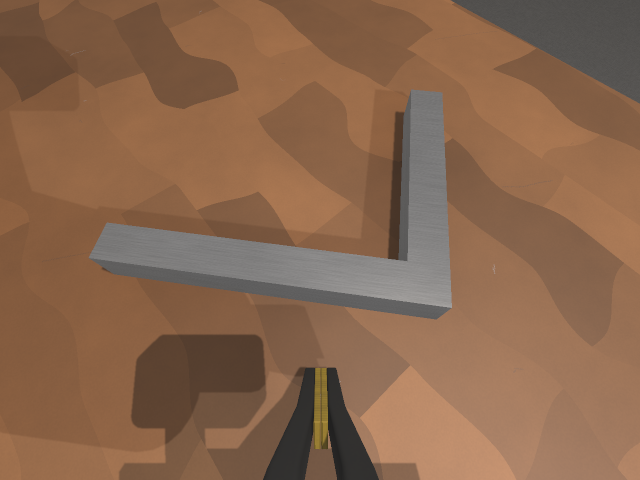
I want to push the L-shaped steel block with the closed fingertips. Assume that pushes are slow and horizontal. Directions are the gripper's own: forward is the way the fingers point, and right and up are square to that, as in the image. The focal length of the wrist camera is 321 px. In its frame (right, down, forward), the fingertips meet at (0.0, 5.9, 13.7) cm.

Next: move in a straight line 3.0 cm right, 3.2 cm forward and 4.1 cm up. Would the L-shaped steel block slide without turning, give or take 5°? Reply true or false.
false

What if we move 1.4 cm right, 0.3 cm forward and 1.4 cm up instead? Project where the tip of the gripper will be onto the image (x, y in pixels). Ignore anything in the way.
(352, 345)

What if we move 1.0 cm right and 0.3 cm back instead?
(344, 383)

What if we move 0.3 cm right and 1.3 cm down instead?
(327, 405)
